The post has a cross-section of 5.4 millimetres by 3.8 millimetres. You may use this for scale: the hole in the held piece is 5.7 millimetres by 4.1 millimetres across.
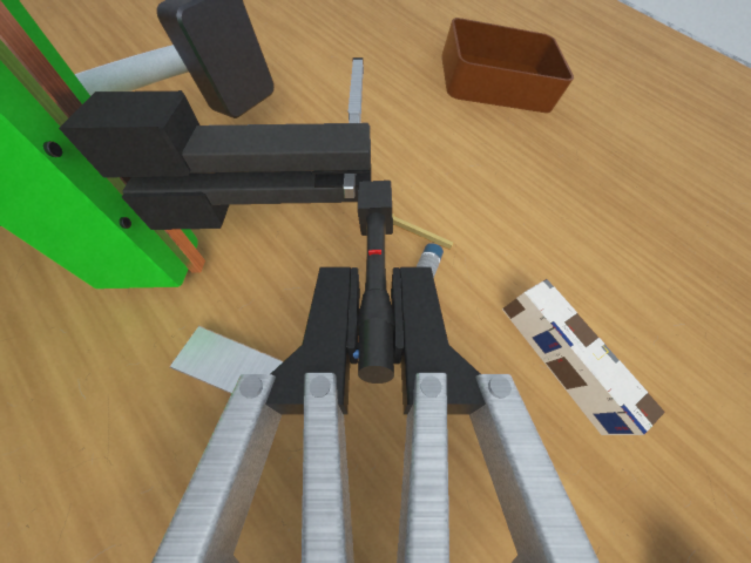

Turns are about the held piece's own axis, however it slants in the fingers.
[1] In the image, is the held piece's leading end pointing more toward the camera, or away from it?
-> Away
